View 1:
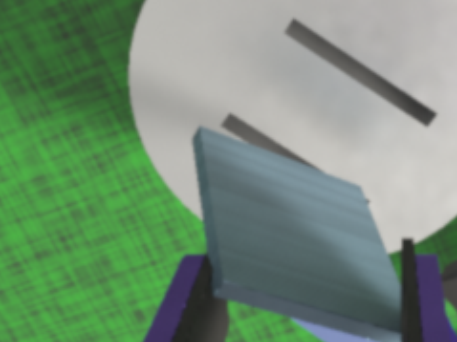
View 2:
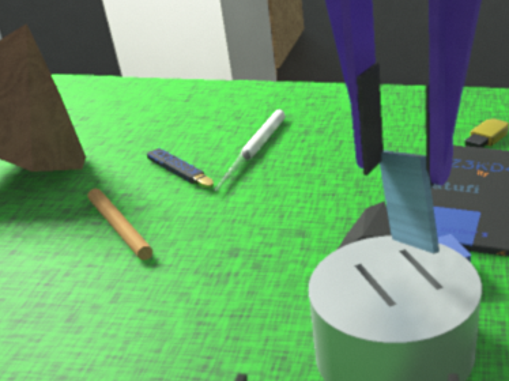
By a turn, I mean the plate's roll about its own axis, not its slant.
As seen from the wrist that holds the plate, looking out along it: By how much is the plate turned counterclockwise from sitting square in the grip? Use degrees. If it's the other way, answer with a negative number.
-33

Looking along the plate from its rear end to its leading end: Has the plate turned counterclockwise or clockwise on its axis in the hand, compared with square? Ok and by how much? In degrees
33 degrees clockwise

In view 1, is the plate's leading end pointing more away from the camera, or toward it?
Away
